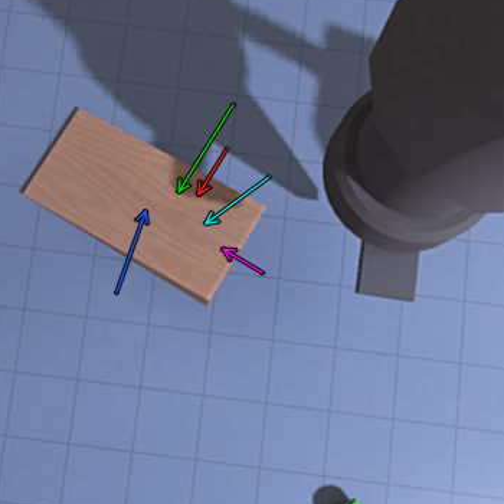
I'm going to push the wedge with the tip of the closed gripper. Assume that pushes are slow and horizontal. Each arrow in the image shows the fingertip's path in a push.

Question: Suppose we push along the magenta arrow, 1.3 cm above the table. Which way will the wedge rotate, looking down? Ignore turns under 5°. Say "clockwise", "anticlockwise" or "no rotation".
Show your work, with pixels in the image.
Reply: The push goes from (262, 273) to (223, 249).
In the image, it goes mostly left.
The center of mass is at (165, 217).
The push's line passes through the center of mass.
Pushing left, through the center of mass, slides it with almost no turn.
Answer: no rotation
